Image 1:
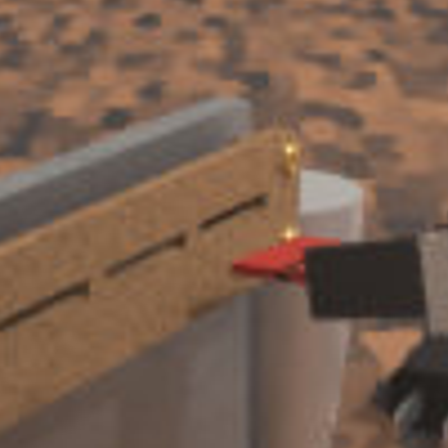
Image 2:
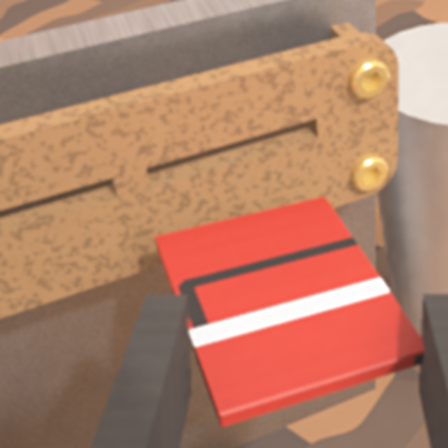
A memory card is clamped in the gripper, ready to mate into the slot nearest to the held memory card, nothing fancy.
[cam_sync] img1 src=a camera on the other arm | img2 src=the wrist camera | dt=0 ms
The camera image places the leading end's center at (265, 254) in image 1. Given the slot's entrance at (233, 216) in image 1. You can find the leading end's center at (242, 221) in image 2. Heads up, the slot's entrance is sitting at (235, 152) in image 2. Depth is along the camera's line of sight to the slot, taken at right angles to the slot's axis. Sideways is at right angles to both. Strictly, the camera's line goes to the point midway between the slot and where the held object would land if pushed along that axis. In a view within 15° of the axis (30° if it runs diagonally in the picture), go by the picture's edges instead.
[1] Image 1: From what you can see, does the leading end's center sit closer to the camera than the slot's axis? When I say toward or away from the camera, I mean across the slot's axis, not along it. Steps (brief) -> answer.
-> Image 1: leading end at (265, 254), slot at (233, 216)
Image 2: leading end at (242, 221), slot at (235, 152)
Let g be the gap along the axis, d the offset away from image 1's camera, and s the offset downward in image 1
s ≈ 5.9 mm
In image 1 it looks 6.9 mm out along the axis: 0.88 g + 0.48 d = 6.9
In image 2 it looks -4.3 mm across the axis (right is positive): 0.76 d - 0.65 s = -4.3
Solving: g = 8.2 mm, d = -0.6 mm
So: Yes
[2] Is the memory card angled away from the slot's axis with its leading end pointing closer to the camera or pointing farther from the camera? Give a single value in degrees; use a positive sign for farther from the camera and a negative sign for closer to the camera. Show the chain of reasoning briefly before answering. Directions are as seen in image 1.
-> If it were straight, the memory card would be seen about 63° from end-on
It's seen about 58° from end-on
Its rear end leans 63 - 58 = 5° closer to the camera, so its leading end points farther from the camera
So: 5
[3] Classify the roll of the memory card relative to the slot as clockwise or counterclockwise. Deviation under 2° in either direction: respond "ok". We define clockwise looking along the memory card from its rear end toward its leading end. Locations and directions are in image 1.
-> Clockwise
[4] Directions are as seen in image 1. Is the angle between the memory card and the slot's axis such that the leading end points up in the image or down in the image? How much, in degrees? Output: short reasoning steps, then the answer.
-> Leading end at (265, 254)
10 mm back along its center line: (312, 260)
If it were straight, that would be at (314, 262)
The difference has a component of 2.0 px up in the image
At about 5.54 px/mm, that's 2.0 / 5.54 = 0.4 mm
Its rear end leans asin(0.4 / 10) = 2° that way, so its leading end points down in the image
So: 2° down
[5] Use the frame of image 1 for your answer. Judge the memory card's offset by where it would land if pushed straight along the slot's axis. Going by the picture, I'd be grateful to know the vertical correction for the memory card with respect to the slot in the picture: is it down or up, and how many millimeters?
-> Up, 5.9 mm
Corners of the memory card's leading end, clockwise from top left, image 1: (229, 262), (299, 235), (299, 246), (229, 274)
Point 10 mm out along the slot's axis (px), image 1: (280, 224)
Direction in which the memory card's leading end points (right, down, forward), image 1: [-0.84, -0.09, 0.54]
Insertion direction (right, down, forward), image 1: [-0.87, -0.13, 0.47]
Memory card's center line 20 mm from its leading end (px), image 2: (291, 315)
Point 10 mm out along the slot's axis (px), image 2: (261, 192)
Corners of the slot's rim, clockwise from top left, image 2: (146, 168), (316, 118), (317, 138), (150, 188)
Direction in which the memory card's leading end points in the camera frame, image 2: [-0.37, -0.46, 0.81]
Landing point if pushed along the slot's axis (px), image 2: (222, 187)
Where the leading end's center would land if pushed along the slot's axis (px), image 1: (226, 247)
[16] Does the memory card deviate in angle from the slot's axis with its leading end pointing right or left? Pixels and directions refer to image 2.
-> Right
